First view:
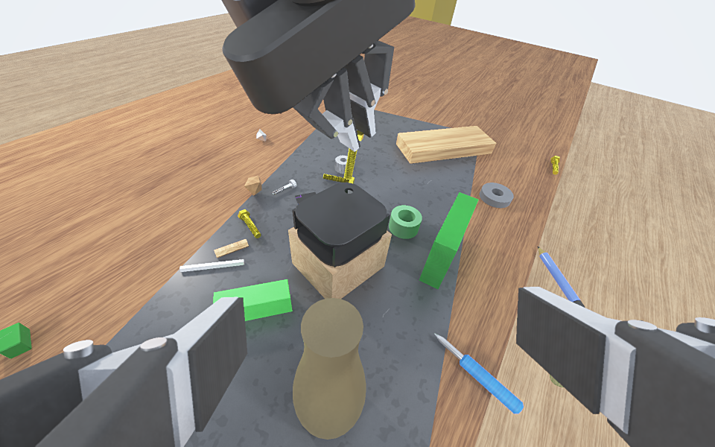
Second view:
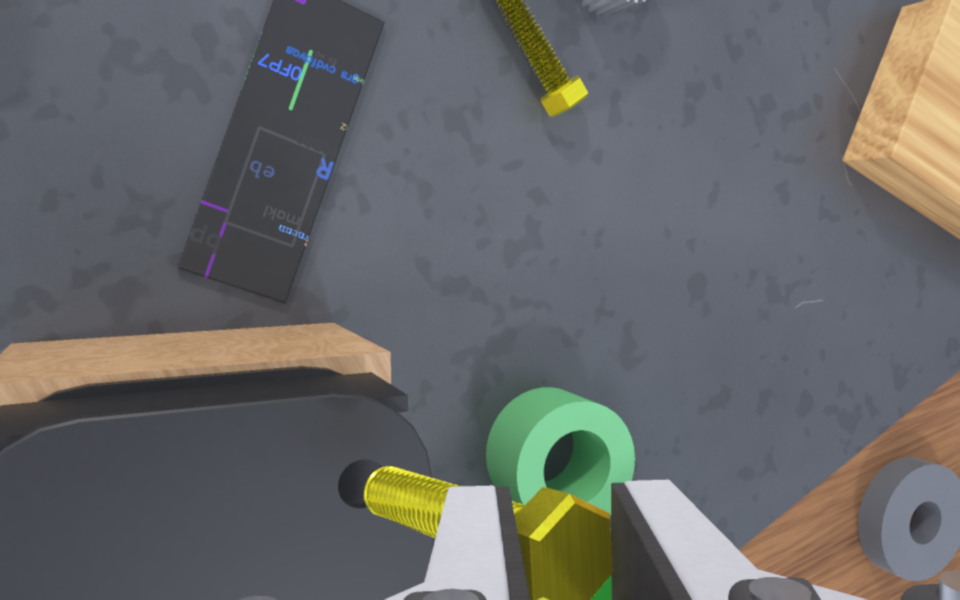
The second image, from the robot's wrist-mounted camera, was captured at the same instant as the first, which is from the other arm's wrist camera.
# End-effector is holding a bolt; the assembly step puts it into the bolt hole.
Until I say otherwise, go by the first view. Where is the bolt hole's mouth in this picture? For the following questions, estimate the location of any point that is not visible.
(348, 190)

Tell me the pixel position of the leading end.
(347, 177)

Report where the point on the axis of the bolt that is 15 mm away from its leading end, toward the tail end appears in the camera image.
(350, 163)

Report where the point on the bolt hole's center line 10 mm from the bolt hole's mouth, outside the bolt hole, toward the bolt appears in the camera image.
(349, 182)

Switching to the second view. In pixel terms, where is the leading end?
(385, 490)

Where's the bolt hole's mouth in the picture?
(362, 483)

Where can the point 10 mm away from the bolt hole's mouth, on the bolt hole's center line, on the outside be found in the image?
(378, 501)

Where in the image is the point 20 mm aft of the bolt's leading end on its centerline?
(456, 515)

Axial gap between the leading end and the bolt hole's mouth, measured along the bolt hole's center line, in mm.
14.0 mm

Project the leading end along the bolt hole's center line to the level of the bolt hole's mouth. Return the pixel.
(362, 466)

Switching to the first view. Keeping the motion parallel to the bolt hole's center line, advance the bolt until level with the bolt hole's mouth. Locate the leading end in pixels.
(346, 189)

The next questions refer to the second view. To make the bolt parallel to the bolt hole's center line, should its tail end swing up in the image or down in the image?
Down

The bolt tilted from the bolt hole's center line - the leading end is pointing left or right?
Left

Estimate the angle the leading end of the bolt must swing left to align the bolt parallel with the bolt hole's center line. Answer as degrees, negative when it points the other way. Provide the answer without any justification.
-13.5

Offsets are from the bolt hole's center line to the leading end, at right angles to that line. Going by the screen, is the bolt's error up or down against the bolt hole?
The error is up on the screen.

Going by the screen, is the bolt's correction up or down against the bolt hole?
The correction is down on the screen.
